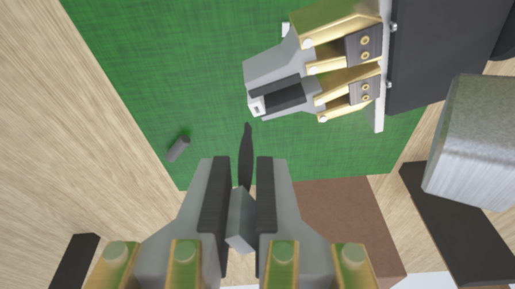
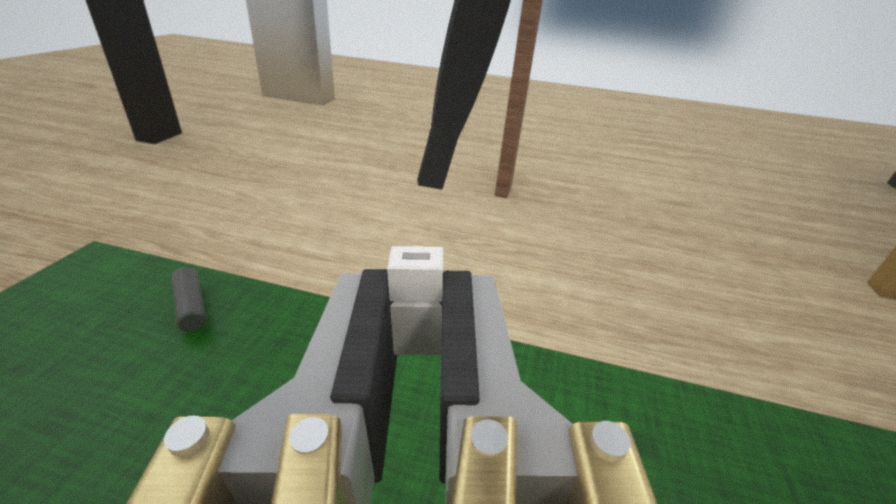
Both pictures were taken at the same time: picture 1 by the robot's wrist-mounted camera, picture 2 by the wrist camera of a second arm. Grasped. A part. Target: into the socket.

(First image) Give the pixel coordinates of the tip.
(248, 125)

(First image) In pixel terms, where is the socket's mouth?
(256, 109)

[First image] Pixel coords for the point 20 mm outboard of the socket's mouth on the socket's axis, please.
(259, 137)

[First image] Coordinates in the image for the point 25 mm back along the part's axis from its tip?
(246, 155)

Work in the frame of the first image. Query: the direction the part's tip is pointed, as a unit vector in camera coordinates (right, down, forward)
[0.01, -0.59, 0.80]

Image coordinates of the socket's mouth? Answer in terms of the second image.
(416, 256)

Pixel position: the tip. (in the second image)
(429, 185)

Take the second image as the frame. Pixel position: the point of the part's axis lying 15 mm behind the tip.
(453, 102)

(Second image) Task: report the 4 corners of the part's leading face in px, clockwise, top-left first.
(416, 180), (441, 185), (442, 190), (417, 185)

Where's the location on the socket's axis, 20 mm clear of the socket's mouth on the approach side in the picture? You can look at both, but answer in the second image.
(413, 152)

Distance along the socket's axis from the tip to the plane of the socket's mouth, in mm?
12.1 mm

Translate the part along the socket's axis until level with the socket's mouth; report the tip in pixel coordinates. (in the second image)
(429, 242)

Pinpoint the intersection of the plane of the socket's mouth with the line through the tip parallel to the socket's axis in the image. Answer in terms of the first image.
(247, 109)

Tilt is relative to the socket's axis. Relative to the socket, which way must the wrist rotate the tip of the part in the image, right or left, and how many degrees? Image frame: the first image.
Left, 4 degrees

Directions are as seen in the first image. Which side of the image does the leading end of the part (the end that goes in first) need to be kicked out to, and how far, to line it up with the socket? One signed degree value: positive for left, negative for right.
4°

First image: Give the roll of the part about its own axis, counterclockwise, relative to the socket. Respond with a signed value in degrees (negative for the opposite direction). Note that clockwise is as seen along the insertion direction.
9

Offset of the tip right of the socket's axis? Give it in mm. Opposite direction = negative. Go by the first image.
-5.2

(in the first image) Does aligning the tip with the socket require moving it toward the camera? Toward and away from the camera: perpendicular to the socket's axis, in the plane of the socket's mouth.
no

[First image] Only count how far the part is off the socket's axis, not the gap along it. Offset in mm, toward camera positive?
0.8 mm

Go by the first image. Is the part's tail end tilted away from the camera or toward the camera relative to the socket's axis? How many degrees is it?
14 degrees toward

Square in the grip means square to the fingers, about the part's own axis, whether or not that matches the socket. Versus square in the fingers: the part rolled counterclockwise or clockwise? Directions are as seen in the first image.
counterclockwise
